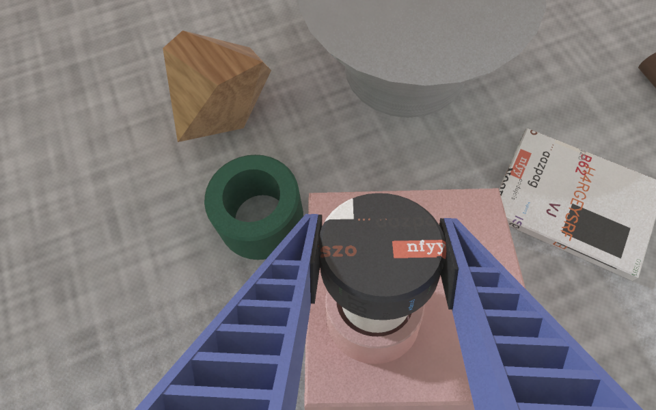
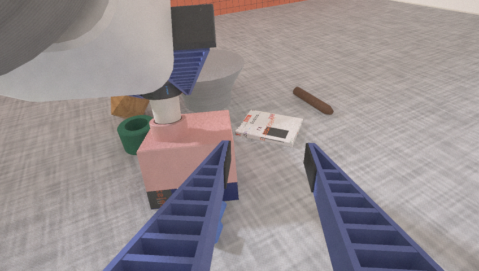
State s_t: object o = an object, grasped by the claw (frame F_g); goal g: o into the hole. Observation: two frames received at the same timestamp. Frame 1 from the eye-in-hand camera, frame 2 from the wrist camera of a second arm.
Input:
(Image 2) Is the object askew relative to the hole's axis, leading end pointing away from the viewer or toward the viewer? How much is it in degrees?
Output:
0 degrees
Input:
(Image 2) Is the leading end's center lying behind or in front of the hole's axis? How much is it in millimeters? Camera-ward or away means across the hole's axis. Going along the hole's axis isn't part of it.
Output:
In front, 0.1 mm
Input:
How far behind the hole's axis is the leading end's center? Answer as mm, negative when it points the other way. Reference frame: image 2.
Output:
-0.1
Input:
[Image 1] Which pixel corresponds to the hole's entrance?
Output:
[374, 299]
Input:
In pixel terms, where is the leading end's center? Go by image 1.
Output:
[375, 299]
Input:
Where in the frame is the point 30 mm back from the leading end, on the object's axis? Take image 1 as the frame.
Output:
[381, 243]
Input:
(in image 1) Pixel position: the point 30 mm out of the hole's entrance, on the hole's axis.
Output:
[380, 243]
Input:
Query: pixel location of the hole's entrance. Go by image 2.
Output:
[167, 119]
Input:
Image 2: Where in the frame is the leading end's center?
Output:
[168, 119]
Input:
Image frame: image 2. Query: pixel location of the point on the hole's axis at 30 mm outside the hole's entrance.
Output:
[160, 80]
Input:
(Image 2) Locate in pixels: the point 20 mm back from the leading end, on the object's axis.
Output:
[163, 93]
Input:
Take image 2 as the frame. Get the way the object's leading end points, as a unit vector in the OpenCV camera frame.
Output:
[0.07, 0.91, 0.41]
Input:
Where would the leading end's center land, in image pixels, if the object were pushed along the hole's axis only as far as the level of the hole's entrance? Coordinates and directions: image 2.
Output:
[168, 119]
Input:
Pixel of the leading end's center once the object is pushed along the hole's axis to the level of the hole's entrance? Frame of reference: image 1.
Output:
[375, 299]
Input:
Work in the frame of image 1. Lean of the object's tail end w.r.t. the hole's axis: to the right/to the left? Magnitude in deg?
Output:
0 degrees
